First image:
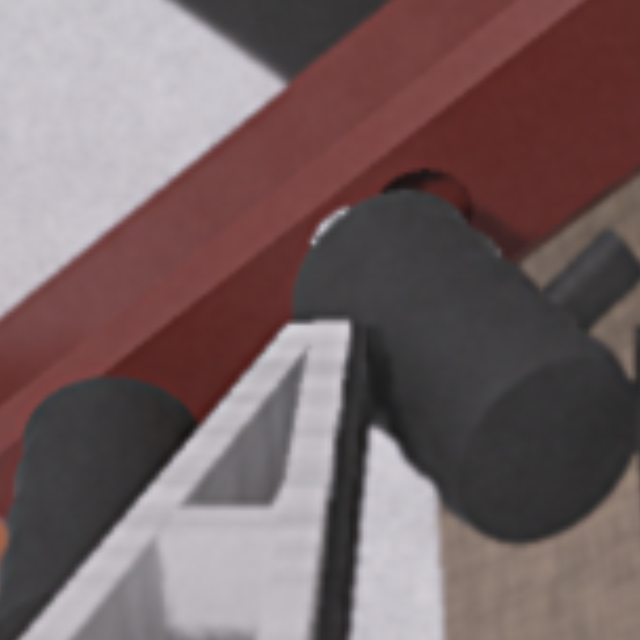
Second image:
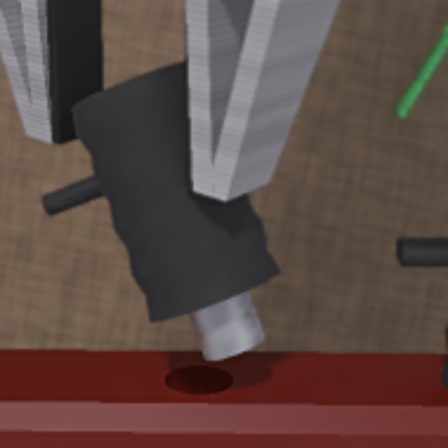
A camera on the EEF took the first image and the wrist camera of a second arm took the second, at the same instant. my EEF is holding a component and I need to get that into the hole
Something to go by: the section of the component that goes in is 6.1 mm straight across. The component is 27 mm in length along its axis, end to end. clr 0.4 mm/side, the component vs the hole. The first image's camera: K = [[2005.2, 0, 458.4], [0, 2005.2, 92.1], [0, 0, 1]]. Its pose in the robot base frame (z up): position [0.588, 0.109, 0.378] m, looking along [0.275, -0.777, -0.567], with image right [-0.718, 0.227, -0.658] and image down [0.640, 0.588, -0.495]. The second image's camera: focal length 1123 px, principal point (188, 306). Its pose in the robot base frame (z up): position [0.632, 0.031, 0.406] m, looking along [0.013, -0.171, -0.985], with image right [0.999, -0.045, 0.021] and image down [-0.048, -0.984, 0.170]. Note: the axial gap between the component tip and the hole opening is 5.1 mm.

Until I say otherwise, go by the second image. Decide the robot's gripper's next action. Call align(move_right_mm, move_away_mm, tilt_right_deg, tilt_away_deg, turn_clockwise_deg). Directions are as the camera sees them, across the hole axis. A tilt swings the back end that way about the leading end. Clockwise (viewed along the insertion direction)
align(-3.5, 4.1, 22, -14, 0)
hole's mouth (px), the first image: (424, 211)
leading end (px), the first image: (348, 245)
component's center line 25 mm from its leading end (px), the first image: (538, 438)
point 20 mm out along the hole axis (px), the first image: (438, 390)
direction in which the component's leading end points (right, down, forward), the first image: [-0.48, -0.39, 0.79]
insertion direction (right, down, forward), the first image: [-0.06, -0.50, 0.86]
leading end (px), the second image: (235, 349)
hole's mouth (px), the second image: (199, 379)
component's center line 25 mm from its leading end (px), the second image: (140, 100)
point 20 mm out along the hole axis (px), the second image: (200, 186)
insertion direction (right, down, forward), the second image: [0.00, 0.93, 0.37]
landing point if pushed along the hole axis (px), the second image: (234, 398)
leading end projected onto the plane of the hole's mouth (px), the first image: (347, 203)
